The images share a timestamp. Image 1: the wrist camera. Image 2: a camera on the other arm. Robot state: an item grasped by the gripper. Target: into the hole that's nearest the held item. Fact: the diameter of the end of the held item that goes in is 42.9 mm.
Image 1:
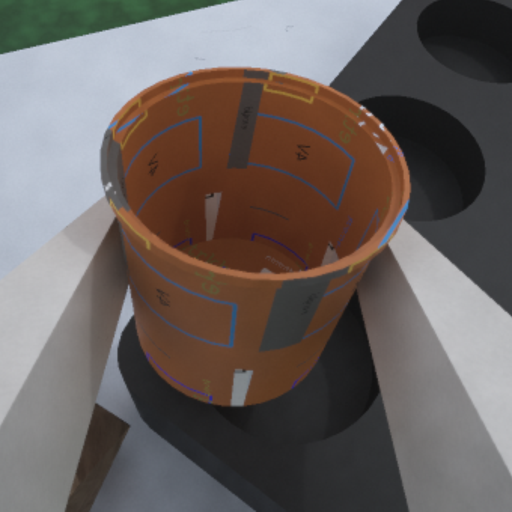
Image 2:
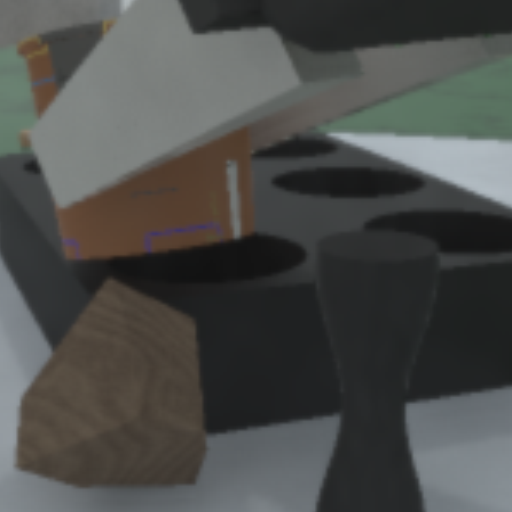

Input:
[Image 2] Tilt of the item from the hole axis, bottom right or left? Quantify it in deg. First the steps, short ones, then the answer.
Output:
Bottom at (160, 242)
10 mm back along its center line: (154, 199)
If it were straight, that would be at (158, 199)
The difference has a component of 4.3 px left
At about 4.47 px/mm, that's 4.3 / 4.47 = 1.0 mm
Its rear end leans asin(1.0 / 10) = 6° that way, so its bottom points right
Answer: right, 6 deg

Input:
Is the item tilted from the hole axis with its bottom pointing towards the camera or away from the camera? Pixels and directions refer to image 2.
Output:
towards

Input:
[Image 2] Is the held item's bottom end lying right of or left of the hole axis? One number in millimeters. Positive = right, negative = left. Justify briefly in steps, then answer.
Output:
Bottom at (160, 242), hole at (207, 254)
Gap along the axis ≈ 5.5 mm
Pushed straight in, it lands at (160, 266)
Its miss has a component of 46.4 px left
Scale that way ≈ 4.34 px/mm
Offset = 46.4 / 4.34 = 10.7 mm
Answer: -10.7

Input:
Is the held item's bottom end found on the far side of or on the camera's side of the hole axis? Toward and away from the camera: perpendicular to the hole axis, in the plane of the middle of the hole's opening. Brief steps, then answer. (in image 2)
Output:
Image 2: bottom at (160, 242), hole at (207, 254)
Image 1: bottom at (233, 311), hole at (289, 332)
Let g be the gap along the axis, d the offset away from image 2's camera, and s the offset to the right in image 2
s ≈ -10.7 mm
In image 2 it looks 3.0 mm out along the axis: 0.96 g + 0.26 d + 0.01 s = 3.0
In image 1 it looks 0.8 mm out along the axis: 0.36 g + 0.78 d - 0.51 s = 0.8
Solving: g = 5.5 mm, d = -8.5 mm
Answer: camera's side
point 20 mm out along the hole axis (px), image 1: (299, 297)
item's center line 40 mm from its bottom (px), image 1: (253, 187)
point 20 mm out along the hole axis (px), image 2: (205, 171)
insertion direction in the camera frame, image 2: [0.00, 0.92, 0.40]
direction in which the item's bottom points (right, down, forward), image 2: [0.11, 0.96, 0.24]
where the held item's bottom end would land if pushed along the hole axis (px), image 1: (232, 320)

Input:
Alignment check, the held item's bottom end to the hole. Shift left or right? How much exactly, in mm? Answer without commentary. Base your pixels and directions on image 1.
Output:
right, 13.6 mm

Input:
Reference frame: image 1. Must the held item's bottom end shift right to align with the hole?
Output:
yes

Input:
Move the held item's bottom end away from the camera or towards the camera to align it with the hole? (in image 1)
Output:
towards

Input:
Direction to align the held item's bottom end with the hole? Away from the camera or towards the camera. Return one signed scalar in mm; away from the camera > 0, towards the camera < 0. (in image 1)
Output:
-0.6
